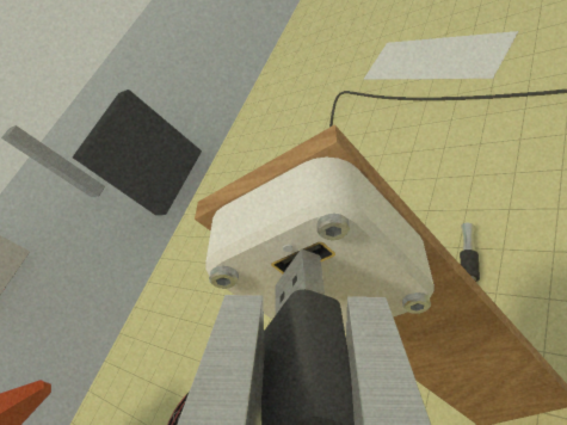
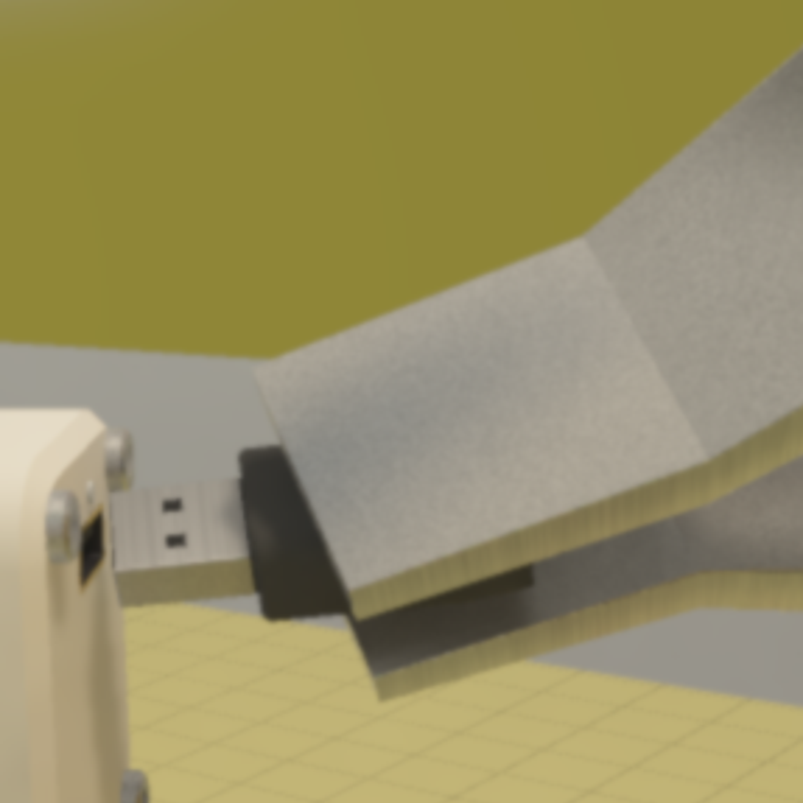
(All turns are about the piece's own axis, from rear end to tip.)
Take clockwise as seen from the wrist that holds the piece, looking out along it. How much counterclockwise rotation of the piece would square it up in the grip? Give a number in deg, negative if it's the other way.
28.4
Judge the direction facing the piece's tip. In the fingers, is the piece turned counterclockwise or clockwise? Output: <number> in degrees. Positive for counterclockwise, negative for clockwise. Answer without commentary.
28.4
